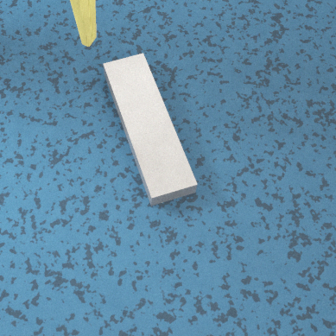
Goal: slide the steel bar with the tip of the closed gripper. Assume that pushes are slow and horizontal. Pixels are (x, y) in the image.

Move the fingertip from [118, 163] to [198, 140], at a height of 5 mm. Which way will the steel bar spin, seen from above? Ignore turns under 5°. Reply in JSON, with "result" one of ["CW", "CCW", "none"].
{"result": "CCW"}
